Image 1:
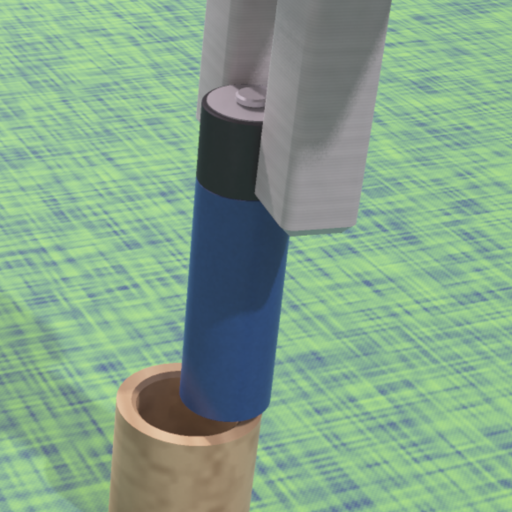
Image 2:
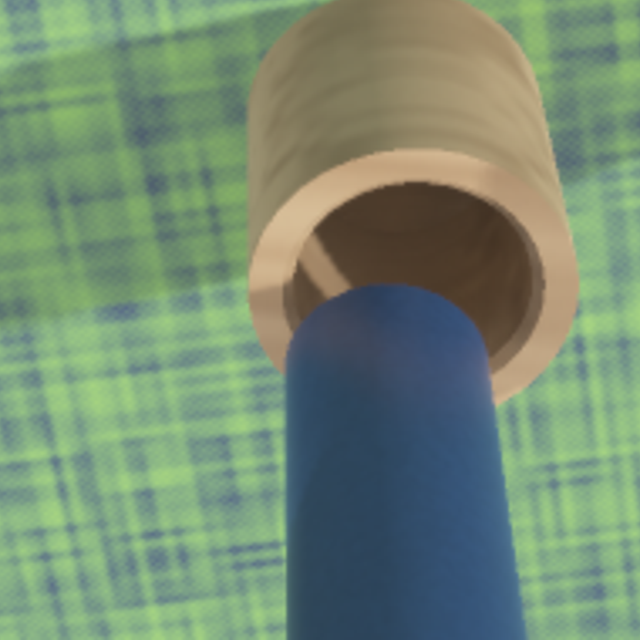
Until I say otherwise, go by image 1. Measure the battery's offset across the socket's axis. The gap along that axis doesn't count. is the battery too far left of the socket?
no
